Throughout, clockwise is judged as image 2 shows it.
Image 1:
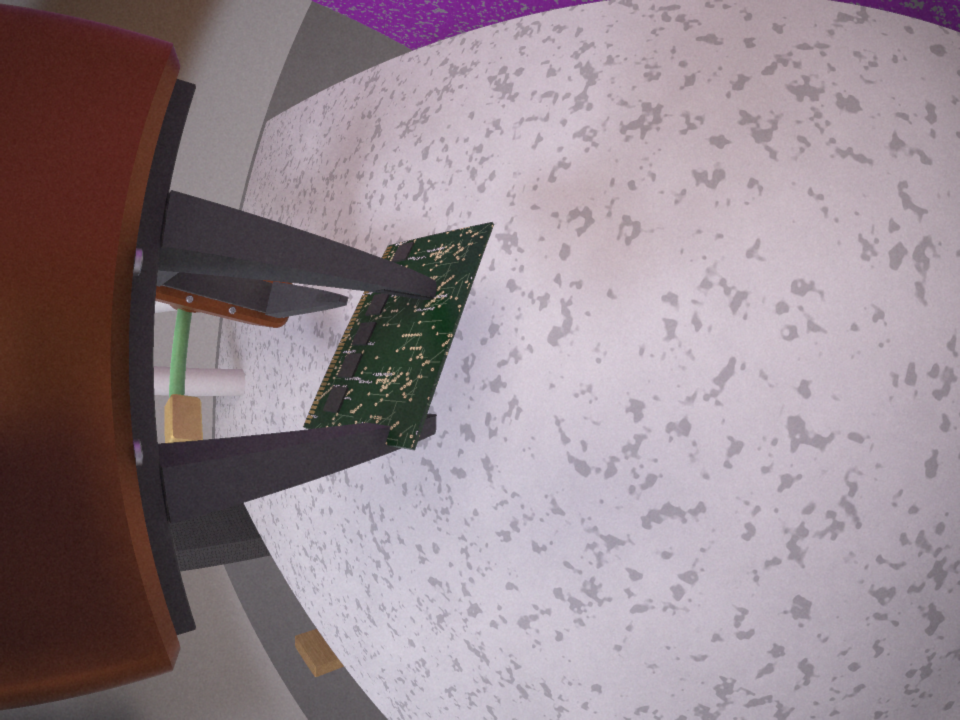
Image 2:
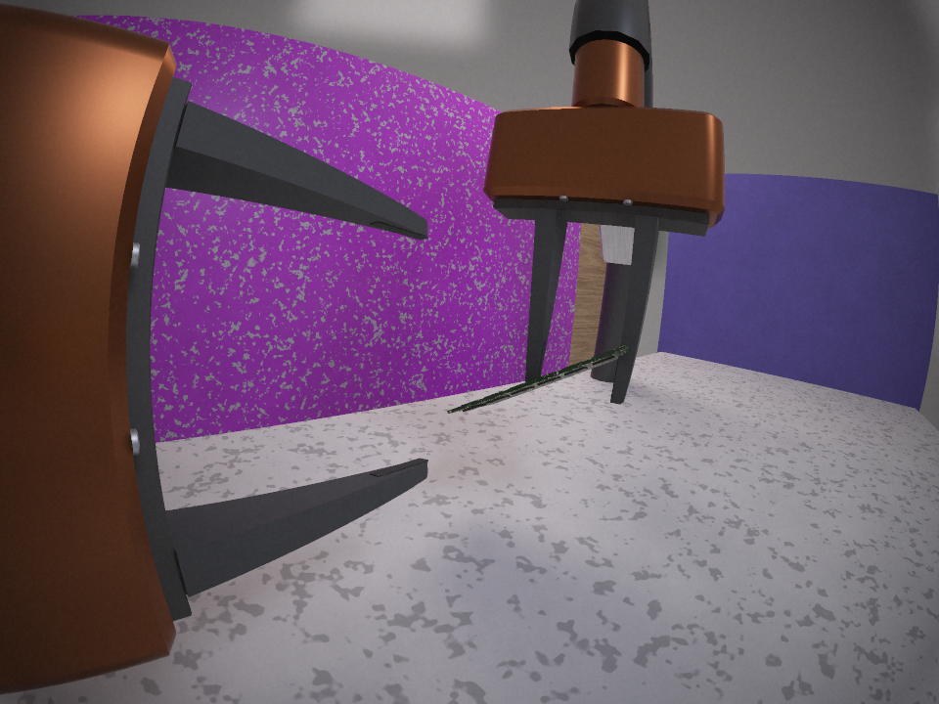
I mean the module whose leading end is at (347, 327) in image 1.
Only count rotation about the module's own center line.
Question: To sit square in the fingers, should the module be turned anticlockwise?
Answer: no
